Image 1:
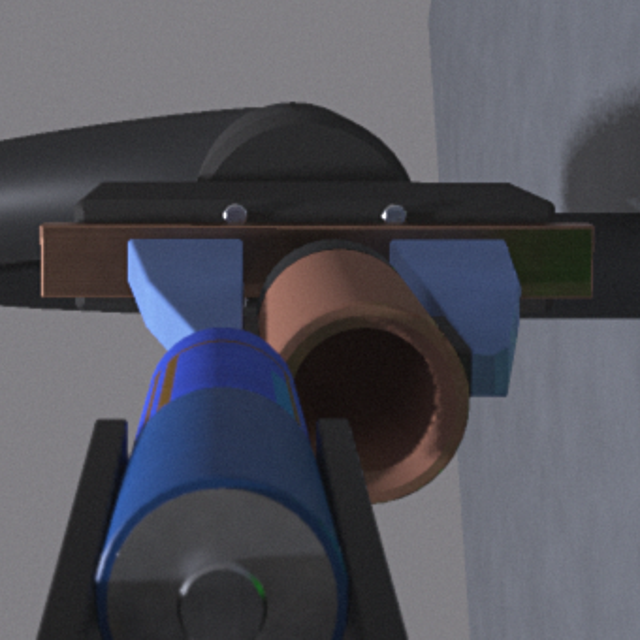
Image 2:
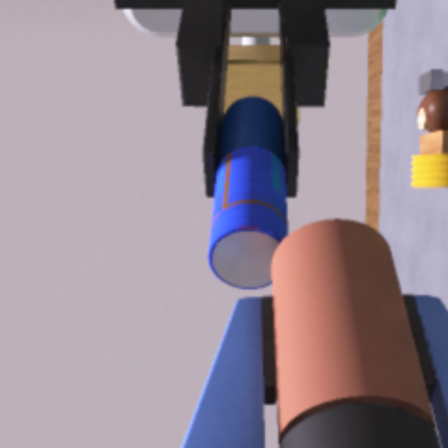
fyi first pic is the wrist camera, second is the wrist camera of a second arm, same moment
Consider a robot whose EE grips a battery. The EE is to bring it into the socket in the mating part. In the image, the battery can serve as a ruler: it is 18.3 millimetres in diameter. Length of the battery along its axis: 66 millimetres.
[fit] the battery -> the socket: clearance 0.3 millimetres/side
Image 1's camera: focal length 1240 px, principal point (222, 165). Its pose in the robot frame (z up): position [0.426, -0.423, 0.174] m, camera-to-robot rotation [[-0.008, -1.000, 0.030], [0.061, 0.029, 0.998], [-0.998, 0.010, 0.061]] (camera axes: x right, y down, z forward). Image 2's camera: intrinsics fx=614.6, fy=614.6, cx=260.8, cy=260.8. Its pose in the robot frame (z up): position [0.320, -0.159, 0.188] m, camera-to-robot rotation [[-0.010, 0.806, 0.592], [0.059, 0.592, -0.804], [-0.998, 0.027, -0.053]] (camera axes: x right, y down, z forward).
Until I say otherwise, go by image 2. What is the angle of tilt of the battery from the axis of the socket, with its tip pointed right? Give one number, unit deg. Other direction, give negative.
-0.7
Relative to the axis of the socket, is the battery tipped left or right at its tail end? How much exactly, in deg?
right, 0.7°
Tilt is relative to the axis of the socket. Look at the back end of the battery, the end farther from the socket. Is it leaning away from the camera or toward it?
Away
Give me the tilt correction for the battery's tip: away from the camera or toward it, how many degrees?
Away from the camera, 2.9°
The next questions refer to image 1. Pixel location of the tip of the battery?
(222, 400)
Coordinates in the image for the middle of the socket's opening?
(365, 404)
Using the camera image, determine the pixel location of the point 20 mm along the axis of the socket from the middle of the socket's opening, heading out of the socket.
(383, 454)
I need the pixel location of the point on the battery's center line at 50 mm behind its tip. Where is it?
(222, 533)
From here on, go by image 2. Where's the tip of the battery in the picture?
(249, 260)
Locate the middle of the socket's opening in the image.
(331, 264)
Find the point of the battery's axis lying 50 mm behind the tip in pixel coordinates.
(252, 148)
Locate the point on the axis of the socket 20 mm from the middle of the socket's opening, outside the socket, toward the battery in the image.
(323, 208)
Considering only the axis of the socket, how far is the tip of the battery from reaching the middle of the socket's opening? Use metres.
0.003 m
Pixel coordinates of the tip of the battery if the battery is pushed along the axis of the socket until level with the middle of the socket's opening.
(249, 269)
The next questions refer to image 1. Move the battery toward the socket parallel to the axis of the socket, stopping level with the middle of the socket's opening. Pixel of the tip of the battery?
(222, 393)
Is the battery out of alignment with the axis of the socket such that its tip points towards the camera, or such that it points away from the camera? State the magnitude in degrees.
away, 2.7°
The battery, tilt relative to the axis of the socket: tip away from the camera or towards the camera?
away
